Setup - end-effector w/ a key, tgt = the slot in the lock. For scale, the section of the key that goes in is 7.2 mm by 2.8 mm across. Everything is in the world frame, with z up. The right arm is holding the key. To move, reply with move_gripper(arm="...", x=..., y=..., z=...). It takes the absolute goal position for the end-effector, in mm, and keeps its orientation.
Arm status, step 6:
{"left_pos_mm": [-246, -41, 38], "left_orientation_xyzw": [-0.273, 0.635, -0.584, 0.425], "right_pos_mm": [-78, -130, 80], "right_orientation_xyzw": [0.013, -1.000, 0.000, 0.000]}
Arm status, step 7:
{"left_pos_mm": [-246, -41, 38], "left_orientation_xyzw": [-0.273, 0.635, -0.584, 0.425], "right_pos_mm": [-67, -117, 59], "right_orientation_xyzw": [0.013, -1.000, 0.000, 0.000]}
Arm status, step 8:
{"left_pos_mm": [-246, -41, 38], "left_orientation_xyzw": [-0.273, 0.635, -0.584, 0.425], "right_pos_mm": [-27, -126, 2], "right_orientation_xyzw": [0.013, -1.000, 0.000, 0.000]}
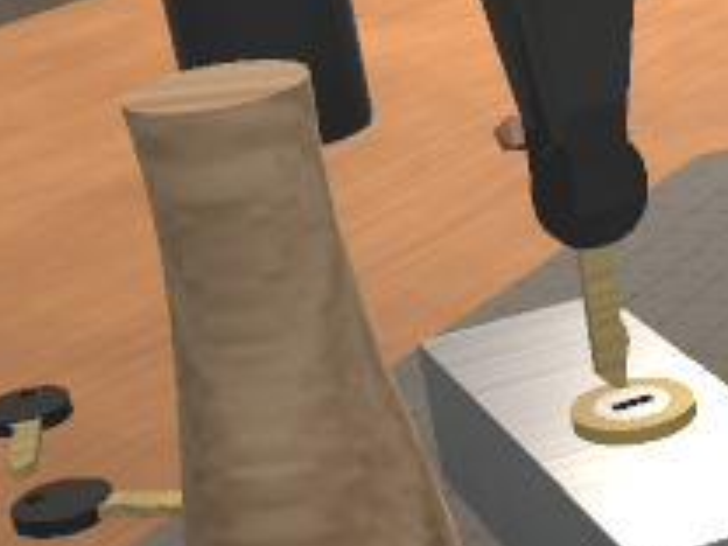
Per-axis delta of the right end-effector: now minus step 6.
[51, 4, -78]
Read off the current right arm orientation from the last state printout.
[0.013, -1.000, 0.000, 0.000]
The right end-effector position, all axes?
[-27, -126, 2]
